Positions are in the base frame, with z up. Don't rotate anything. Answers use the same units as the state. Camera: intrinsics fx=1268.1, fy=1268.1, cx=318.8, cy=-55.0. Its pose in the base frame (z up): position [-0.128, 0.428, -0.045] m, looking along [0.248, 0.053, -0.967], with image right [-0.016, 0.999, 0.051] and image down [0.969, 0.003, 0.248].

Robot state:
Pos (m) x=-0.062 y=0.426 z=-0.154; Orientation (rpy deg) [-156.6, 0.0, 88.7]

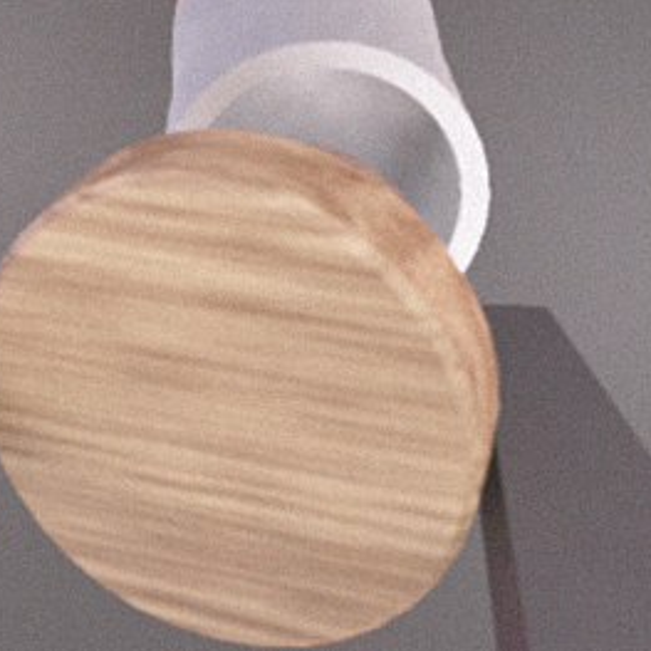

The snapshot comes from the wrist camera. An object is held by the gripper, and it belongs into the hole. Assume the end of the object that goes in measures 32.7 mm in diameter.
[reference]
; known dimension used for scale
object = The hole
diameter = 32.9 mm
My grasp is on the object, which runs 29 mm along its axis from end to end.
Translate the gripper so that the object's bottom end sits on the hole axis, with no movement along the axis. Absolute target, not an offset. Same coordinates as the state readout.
x=-0.062 y=0.428 z=-0.154
